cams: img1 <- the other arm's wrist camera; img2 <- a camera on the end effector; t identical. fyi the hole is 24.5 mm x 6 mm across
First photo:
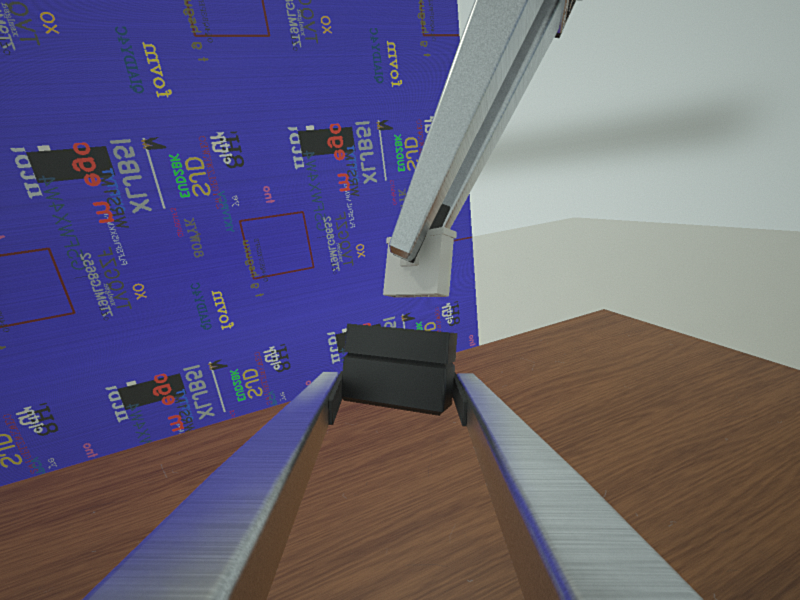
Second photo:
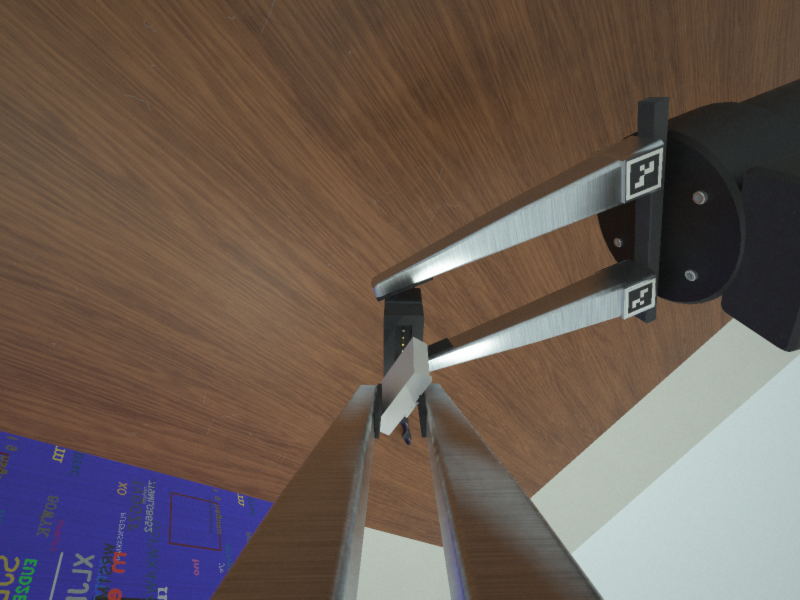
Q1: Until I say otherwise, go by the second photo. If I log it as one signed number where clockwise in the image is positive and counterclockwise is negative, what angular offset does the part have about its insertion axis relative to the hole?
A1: 29°
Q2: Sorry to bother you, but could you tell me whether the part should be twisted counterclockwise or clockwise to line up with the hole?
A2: Counterclockwise
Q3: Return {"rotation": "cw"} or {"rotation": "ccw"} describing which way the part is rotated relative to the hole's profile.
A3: {"rotation": "cw"}
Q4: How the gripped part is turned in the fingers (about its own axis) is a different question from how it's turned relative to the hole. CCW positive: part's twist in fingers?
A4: -31°
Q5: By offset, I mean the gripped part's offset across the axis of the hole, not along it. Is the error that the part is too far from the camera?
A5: No
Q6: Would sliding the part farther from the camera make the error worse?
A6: No
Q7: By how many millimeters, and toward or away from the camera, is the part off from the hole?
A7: 2.7 mm toward the camera.
